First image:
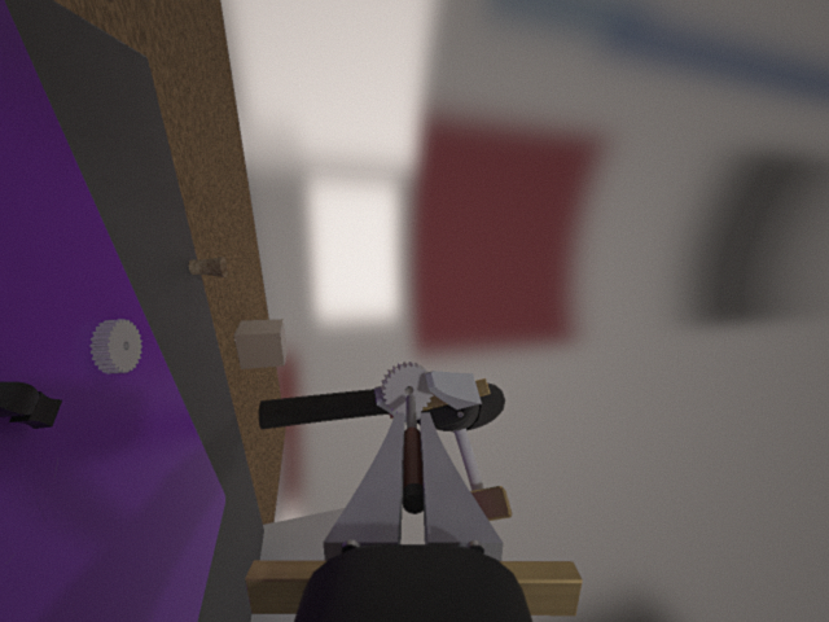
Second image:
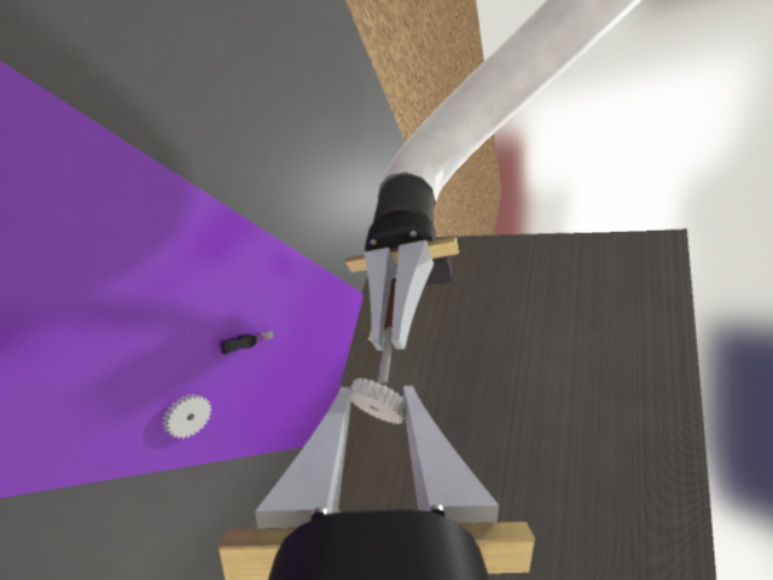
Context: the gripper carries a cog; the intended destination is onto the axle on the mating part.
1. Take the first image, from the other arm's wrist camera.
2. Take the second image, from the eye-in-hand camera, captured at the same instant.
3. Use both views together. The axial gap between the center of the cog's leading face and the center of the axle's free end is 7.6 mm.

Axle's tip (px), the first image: [410, 398]
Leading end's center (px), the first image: [409, 390]
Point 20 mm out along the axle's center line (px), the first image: [410, 384]
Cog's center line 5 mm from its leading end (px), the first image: [407, 387]
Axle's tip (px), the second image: [382, 381]
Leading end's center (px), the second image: [380, 394]
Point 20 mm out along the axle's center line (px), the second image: [377, 415]
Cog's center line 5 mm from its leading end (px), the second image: [376, 402]
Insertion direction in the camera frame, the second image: [0.15, -0.79, 0.60]
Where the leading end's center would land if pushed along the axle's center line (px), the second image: [382, 382]
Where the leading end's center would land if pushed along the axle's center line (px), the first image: [409, 396]
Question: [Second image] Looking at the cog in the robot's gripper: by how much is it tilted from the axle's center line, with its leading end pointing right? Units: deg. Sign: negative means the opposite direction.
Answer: 15.7
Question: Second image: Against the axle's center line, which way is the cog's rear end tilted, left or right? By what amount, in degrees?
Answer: Left, 15.7°
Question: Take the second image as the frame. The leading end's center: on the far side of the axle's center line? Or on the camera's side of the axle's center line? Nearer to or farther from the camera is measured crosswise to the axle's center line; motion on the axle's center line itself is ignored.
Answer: Far side
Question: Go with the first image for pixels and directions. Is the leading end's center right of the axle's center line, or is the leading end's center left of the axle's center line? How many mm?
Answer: Left, 0.8 mm
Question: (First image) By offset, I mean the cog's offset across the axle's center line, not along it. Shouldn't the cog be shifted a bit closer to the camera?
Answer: No
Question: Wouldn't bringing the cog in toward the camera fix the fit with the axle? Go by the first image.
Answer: No
